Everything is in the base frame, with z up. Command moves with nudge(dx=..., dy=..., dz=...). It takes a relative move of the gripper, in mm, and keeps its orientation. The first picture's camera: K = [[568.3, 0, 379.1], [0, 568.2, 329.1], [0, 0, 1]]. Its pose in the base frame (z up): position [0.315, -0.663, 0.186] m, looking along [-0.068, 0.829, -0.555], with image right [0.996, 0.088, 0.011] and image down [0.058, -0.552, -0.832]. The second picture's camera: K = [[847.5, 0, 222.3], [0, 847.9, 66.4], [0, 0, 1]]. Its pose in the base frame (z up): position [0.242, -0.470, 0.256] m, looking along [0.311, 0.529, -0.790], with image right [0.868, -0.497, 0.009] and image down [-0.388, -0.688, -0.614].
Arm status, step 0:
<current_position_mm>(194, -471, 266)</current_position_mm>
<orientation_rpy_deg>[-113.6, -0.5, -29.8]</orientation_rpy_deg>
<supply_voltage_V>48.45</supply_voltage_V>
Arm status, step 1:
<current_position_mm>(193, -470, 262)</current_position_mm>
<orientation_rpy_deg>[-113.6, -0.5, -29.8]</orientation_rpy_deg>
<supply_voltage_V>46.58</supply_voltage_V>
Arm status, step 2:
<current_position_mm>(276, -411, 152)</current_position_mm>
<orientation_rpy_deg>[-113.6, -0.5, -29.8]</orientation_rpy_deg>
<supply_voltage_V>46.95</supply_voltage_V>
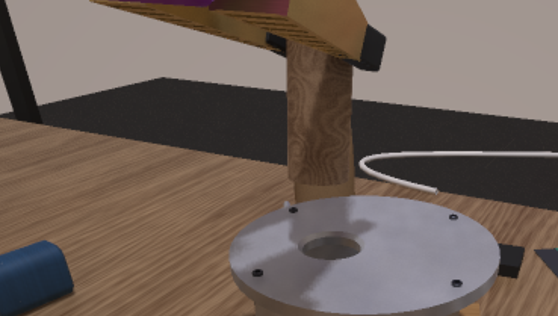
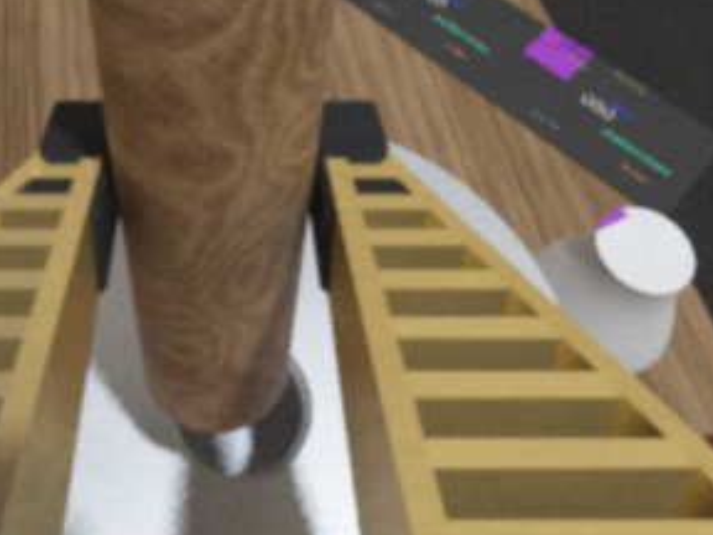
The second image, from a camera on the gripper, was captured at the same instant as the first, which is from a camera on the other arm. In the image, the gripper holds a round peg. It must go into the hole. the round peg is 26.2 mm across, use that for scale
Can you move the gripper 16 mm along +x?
nudge(dx=16, dy=0, dz=0)
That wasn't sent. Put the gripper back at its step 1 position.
nudge(dx=-83, dy=-59, dz=110)
